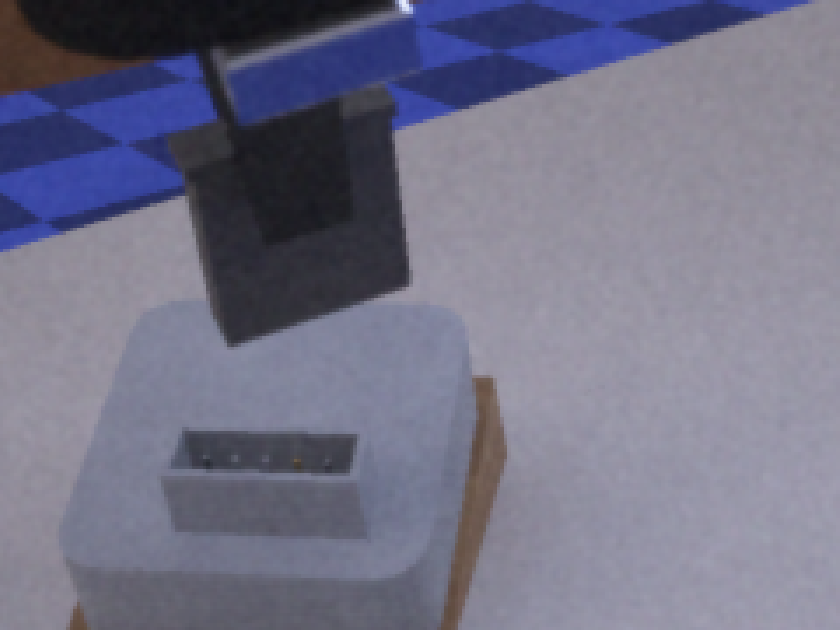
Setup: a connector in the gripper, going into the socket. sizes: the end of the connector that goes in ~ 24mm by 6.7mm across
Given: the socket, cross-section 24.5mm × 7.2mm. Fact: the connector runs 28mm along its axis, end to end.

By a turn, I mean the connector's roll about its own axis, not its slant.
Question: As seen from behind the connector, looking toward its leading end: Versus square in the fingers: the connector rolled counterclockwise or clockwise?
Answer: counterclockwise
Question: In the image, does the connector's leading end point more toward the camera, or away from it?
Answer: away
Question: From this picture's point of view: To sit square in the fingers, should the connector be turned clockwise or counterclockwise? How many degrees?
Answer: 6° clockwise
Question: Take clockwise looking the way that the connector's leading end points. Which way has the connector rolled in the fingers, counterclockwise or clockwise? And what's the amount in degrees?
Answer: 6° counterclockwise
